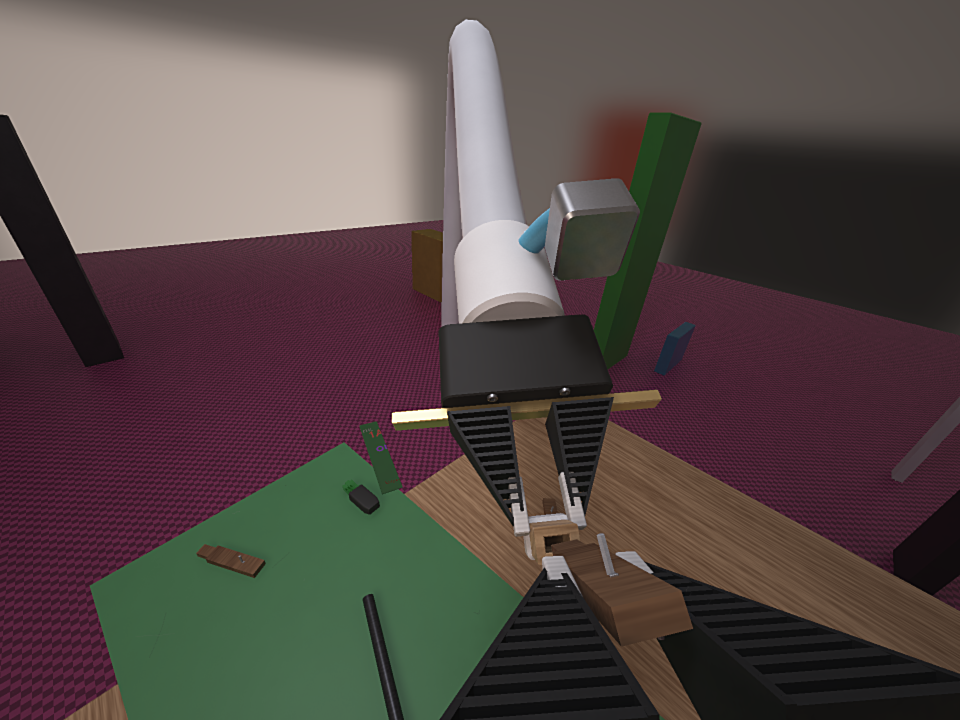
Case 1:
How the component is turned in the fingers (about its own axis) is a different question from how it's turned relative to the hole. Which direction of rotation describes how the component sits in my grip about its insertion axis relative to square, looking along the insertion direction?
Counterclockwise
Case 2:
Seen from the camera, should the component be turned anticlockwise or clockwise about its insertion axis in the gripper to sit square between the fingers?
Clockwise
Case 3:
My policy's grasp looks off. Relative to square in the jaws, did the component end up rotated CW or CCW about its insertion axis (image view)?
CCW
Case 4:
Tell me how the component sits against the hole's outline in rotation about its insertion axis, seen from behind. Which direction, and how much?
Counterclockwise, 6 degrees
